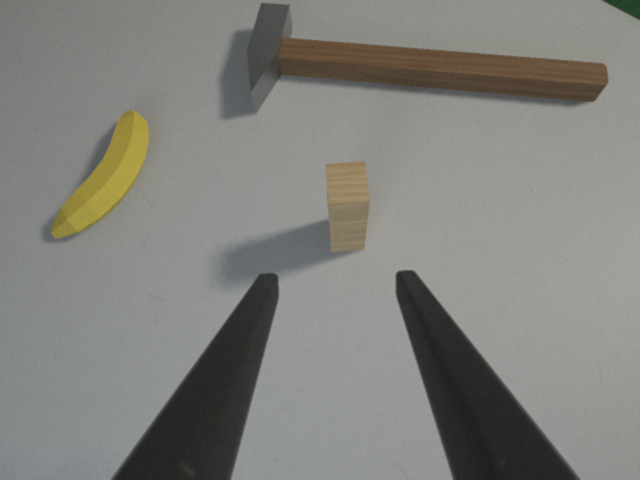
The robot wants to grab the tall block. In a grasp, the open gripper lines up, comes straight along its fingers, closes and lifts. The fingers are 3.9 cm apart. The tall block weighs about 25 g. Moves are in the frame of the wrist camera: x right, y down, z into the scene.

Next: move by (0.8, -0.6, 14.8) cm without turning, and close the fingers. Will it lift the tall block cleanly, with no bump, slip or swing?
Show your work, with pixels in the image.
Open fingertips: (311, 254) and (370, 252)
Their height above the table: 1.4 cm
Way in: clear.
Between the pads: nothing. They close 0.4 cm to the side of it.
Answer: No.

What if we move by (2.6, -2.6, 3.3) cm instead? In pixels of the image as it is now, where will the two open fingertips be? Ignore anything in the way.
(349, 214) and (445, 212)

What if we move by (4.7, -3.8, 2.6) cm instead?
(403, 182) and (504, 179)

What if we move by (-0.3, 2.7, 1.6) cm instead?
(275, 354) and (380, 353)

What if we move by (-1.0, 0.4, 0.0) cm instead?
(249, 296) and (365, 294)
